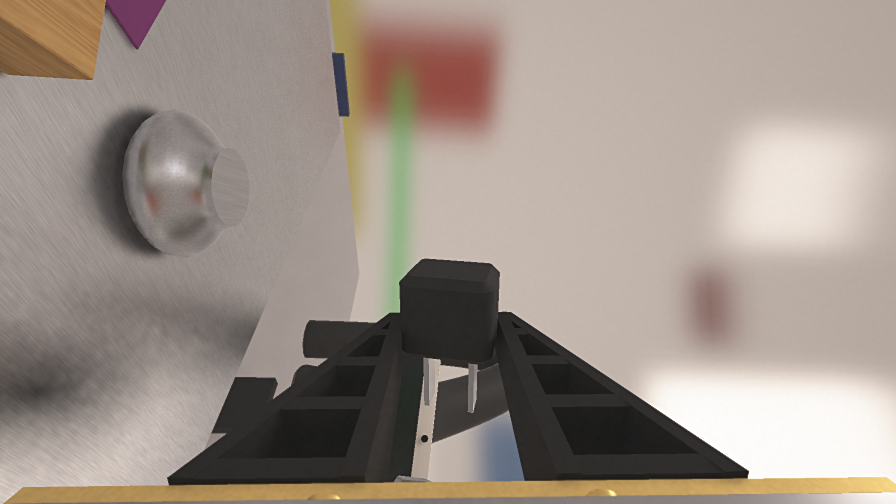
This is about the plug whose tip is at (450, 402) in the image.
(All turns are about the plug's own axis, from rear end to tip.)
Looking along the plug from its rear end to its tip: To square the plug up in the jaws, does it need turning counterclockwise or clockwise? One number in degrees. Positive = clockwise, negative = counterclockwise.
-14.0
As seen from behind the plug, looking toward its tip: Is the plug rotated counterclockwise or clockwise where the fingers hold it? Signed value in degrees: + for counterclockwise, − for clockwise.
-14.0
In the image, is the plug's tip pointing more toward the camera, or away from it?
Away
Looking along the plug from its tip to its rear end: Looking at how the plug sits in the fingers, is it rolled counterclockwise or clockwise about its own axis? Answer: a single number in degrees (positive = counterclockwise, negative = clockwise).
14.0
